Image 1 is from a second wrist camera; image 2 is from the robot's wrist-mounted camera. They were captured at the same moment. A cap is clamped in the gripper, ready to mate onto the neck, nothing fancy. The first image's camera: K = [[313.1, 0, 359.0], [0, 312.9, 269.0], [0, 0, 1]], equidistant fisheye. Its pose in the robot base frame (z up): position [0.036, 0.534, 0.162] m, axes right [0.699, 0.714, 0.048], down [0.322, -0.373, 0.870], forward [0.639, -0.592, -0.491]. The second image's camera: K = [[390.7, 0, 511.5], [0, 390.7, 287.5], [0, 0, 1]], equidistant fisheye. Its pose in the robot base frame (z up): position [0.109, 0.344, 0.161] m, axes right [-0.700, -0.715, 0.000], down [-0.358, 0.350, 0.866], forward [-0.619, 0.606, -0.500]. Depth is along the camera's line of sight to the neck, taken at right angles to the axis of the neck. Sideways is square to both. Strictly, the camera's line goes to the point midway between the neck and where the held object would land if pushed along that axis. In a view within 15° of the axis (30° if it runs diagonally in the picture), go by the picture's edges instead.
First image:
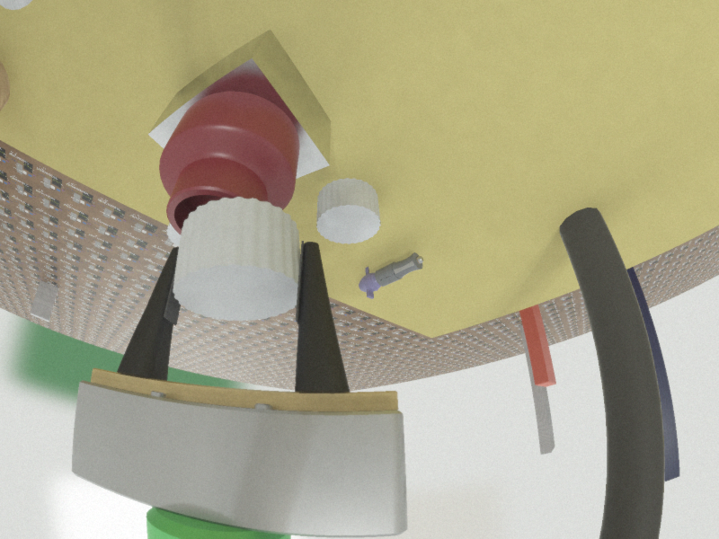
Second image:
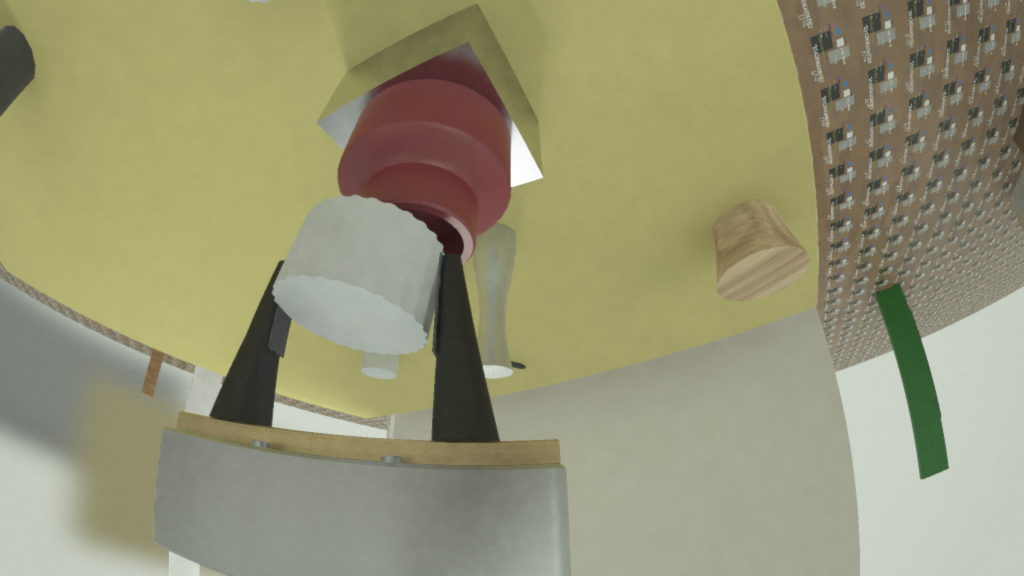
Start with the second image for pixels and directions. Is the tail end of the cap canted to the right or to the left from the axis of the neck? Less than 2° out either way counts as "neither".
left
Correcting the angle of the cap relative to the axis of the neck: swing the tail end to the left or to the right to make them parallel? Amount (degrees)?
6° right
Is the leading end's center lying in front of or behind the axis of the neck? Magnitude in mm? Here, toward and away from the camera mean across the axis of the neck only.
0.2 mm in front
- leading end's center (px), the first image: (240, 237)
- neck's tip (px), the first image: (213, 223)
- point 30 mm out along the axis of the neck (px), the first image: (197, 293)
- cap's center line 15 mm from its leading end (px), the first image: (238, 271)
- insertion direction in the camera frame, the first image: [-0.05, -0.87, 0.49]
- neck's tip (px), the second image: (412, 243)
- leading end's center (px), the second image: (373, 247)
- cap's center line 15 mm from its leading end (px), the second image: (358, 289)
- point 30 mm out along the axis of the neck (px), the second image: (399, 331)
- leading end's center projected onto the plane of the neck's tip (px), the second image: (376, 235)
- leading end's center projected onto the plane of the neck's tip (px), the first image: (242, 227)
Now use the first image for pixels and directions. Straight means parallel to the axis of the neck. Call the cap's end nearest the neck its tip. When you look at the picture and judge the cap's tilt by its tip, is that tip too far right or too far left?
The tip is too far left.
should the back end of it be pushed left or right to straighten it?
left
